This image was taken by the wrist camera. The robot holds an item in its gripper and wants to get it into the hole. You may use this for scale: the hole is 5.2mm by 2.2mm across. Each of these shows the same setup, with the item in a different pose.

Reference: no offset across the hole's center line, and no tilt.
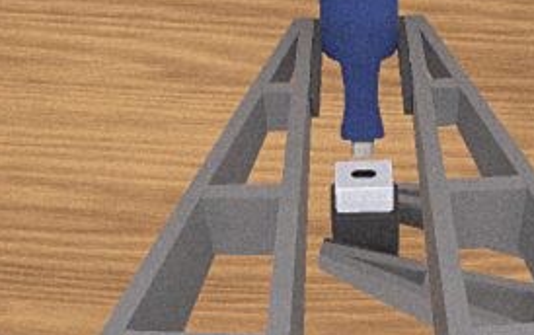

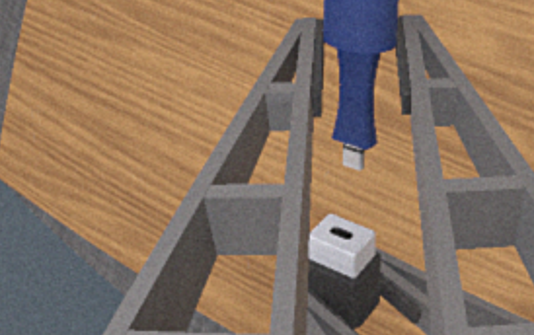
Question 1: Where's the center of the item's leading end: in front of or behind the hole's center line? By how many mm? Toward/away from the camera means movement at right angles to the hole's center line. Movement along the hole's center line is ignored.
In front, 0.2 mm
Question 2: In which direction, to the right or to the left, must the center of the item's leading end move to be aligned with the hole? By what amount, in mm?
Left, 2.7 mm
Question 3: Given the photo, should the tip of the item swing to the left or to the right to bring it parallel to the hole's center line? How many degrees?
Right, 2°

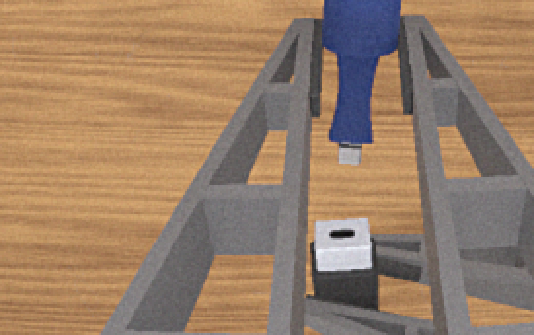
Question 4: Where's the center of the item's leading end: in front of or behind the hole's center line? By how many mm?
Behind, 2.8 mm
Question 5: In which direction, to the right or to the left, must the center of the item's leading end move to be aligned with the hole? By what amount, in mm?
Left, 2.4 mm
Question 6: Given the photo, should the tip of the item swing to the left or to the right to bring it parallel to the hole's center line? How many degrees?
Right, 6°

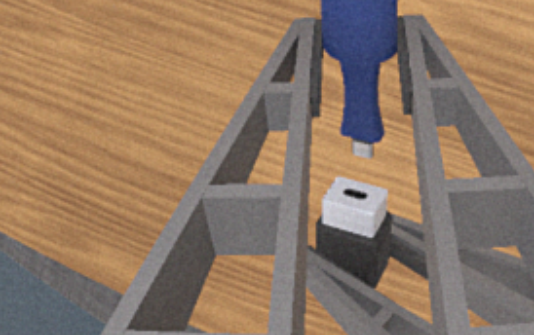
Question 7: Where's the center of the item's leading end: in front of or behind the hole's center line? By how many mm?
Behind, 0.9 mm
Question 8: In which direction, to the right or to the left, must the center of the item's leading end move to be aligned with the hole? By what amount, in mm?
Left, 1.4 mm
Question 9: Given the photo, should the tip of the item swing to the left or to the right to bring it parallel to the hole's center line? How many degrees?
Left, 3°

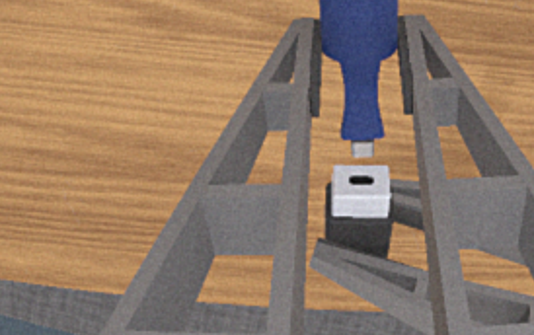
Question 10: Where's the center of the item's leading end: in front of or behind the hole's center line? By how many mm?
Behind, 1.8 mm
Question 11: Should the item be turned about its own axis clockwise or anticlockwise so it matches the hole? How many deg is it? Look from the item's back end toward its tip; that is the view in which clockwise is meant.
Clockwise, 1°
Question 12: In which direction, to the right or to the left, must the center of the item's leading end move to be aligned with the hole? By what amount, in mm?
Right, 0.2 mm
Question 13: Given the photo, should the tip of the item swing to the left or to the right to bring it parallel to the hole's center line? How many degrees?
Left, 5°

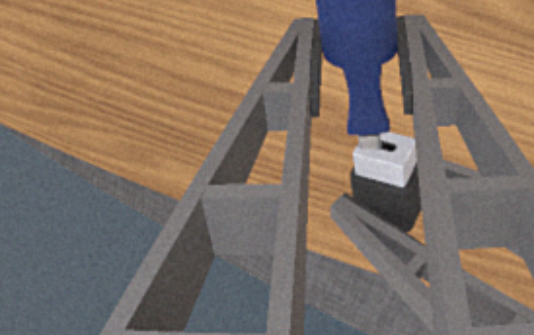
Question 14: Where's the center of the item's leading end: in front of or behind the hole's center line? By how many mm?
In front, 5.0 mm
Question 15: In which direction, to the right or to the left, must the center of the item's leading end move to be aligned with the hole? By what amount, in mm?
Right, 3.2 mm
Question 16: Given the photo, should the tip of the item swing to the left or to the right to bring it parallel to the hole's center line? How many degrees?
0°

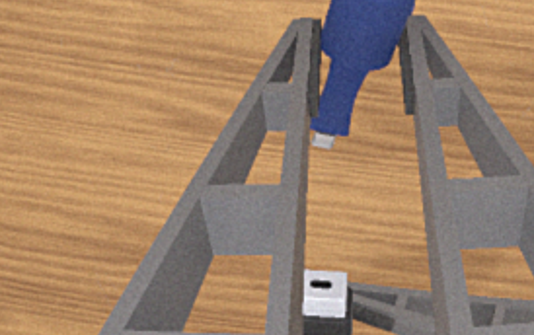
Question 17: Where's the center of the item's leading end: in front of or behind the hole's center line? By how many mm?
Behind, 6.2 mm
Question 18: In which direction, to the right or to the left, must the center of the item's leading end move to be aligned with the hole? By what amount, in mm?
Left, 1.2 mm
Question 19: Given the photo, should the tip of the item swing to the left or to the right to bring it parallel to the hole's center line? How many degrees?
Right, 14°

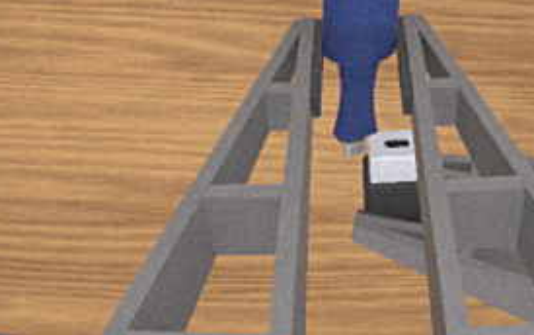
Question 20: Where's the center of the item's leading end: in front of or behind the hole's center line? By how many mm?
In front, 4.1 mm
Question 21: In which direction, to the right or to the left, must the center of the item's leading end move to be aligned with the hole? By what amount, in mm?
Right, 9.3 mm
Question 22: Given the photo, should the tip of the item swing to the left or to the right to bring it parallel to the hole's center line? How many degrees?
Right, 4°
